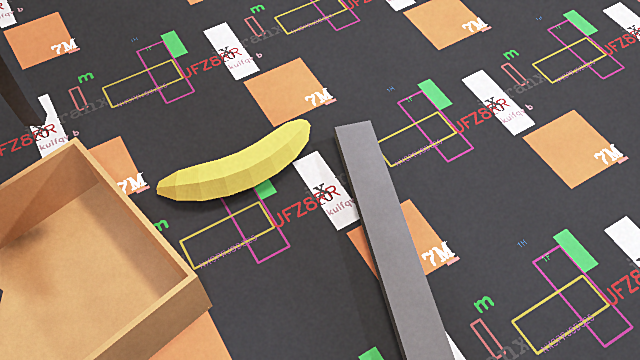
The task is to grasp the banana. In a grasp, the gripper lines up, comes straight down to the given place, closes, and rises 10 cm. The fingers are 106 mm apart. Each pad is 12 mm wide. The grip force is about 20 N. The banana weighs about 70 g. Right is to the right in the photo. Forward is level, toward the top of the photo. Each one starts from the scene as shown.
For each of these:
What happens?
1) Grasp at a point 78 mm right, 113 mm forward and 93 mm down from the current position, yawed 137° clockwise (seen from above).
A finger hits the banana on the way in.
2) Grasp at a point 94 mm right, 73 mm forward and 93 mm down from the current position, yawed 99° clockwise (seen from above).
It slips out of the fingers as they lift.
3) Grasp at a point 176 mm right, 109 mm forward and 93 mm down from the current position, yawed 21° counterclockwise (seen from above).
The fingers miss it, and close on air.
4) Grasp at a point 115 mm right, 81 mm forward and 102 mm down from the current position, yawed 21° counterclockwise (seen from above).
It's held firmly, and lifts cleanly.
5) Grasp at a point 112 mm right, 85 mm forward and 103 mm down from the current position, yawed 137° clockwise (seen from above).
It's held firmly, and lifts cleanly.
